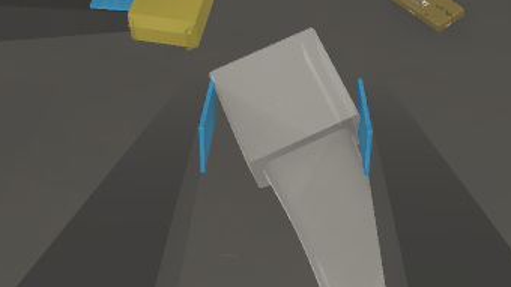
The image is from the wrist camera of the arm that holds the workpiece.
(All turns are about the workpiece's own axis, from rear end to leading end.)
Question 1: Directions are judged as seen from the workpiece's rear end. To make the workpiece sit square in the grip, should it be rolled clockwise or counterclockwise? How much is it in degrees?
clockwise, 8.6°
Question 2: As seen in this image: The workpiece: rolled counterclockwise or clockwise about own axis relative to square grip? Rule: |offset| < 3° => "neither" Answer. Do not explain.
counterclockwise
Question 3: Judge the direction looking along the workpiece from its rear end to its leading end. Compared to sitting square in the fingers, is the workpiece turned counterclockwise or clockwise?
counterclockwise
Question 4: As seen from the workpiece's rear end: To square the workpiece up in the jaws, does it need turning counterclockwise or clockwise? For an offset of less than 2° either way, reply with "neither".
clockwise
